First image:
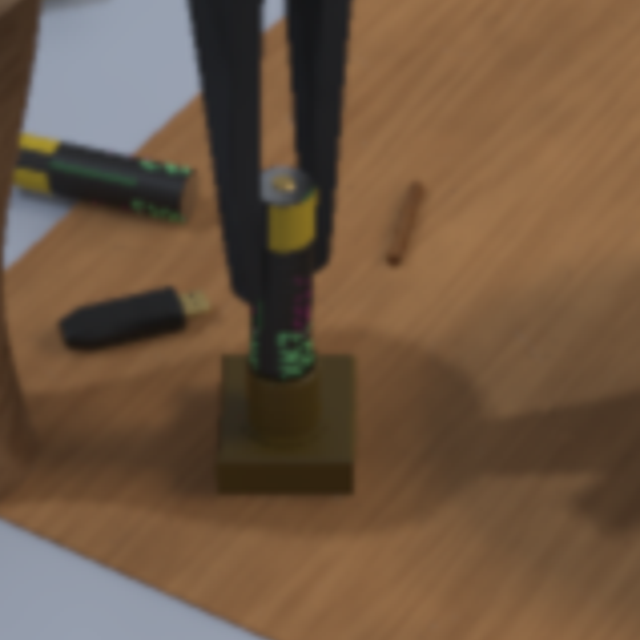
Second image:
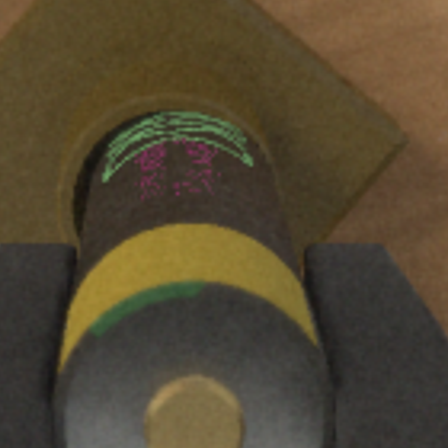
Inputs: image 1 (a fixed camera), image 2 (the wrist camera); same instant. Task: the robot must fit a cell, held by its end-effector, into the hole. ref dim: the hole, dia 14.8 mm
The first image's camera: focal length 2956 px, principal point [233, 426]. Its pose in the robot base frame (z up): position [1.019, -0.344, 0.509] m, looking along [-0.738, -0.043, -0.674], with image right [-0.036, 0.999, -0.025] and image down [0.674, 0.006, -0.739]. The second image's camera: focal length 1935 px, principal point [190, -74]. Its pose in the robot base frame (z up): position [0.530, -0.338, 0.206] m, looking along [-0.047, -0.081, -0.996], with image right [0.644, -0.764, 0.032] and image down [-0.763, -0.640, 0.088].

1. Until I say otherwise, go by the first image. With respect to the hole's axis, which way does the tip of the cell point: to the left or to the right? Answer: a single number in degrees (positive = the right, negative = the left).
-1
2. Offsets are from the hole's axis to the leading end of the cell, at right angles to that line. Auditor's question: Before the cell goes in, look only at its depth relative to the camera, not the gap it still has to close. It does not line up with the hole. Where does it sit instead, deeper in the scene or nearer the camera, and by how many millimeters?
Nearer the camera, 1.0 mm
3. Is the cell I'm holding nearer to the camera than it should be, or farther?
It's nearer than it should be.
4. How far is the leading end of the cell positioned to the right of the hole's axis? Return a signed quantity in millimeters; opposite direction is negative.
-0.5
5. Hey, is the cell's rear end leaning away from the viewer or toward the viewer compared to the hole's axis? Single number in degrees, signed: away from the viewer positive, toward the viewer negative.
0
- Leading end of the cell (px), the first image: [280, 357]
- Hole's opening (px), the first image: [283, 360]
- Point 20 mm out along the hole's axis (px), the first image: [281, 293]
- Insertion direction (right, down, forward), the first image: [0.03, 0.74, 0.67]
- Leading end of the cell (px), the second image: [183, 204]
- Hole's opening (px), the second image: [169, 205]
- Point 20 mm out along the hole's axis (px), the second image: [175, 276]
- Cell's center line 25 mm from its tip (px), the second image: [187, 291]
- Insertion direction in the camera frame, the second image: [-0.03, -0.09, 1.00]
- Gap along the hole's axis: 1.7 mm
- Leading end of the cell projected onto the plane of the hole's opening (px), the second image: [182, 199]
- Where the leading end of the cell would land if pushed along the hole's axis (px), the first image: [280, 363]
